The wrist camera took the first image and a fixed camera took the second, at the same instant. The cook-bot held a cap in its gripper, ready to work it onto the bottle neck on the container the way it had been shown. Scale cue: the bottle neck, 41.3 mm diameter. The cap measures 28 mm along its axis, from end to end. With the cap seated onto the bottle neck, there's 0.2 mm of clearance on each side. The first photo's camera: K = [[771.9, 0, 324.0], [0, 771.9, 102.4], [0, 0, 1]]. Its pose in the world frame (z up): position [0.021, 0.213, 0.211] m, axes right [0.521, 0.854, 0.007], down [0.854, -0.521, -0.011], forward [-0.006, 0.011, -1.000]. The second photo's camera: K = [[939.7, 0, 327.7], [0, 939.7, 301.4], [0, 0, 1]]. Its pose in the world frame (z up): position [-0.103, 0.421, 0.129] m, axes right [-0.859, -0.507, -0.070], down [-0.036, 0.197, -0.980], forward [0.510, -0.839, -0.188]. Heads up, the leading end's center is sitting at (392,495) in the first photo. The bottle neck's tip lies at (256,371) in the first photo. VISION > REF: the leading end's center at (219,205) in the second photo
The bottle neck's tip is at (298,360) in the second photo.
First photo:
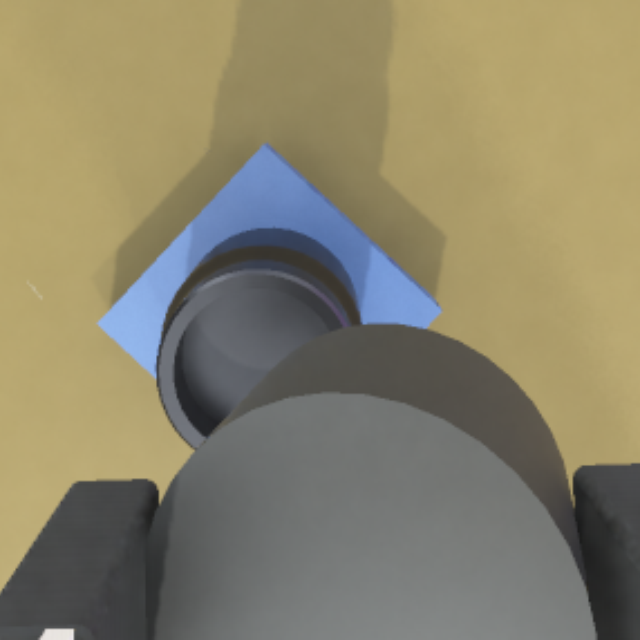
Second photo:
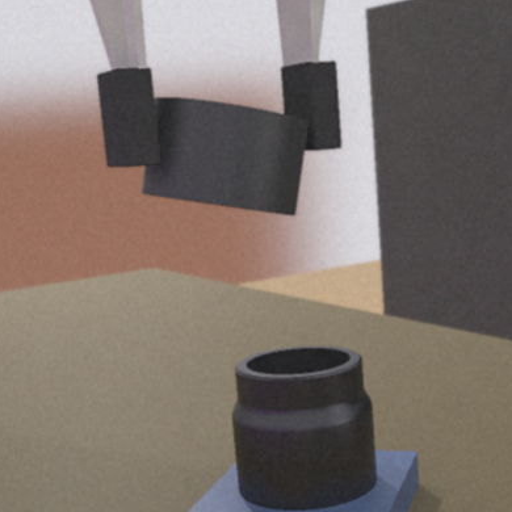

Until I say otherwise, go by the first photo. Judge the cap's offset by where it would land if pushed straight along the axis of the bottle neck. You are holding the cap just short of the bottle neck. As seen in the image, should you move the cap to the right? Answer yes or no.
No
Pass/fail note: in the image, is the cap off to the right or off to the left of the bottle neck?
Off to the right
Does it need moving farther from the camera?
Yes.
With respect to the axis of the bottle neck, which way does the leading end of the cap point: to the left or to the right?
Right
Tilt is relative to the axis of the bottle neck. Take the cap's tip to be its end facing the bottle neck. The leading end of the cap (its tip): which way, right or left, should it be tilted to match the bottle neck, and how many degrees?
Left, 13.5°
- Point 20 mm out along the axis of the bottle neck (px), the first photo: (247,409)
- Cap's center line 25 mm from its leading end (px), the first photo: (358,609)
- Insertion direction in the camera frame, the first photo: [-0.01, 0.01, 1.00]
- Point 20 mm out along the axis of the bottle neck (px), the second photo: (293,299)
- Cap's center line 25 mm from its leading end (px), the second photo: (230,121)
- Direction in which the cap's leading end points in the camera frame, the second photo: [-0.14, 0.99, 0.09]
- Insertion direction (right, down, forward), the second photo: [0.07, 0.98, 0.19]
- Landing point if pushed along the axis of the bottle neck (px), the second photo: (234,374)
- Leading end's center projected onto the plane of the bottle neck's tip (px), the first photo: (368,366)
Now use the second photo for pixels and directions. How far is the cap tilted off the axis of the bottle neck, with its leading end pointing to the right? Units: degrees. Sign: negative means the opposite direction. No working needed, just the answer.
-12.7
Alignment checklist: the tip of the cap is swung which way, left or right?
left
